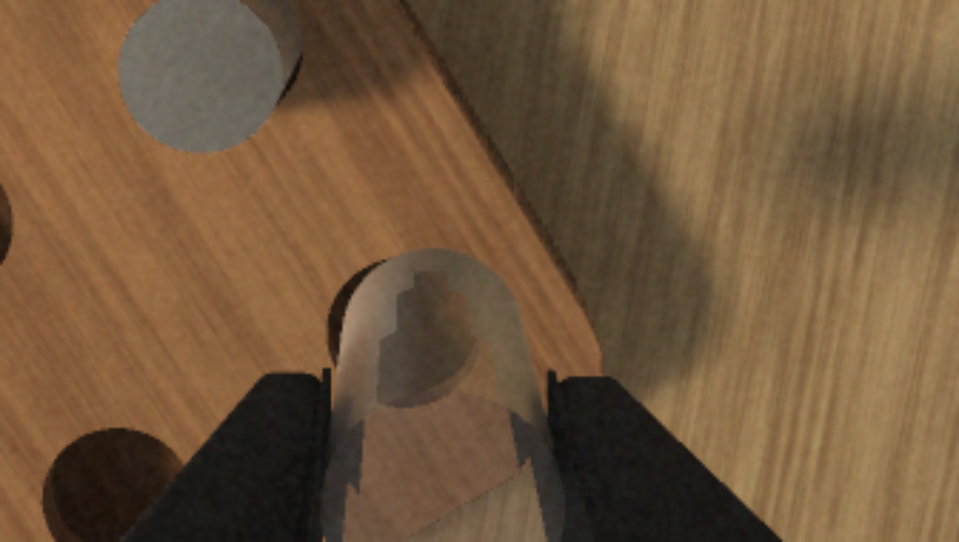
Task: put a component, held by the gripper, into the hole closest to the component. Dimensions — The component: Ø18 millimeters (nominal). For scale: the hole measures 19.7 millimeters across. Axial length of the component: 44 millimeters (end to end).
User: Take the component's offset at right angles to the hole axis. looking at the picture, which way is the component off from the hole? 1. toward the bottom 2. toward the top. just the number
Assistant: 2

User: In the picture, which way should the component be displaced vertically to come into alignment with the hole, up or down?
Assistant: Down

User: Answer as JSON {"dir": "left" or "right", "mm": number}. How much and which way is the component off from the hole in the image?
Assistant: {"dir": "right", "mm": 2.9}

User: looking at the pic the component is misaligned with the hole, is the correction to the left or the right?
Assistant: to the left
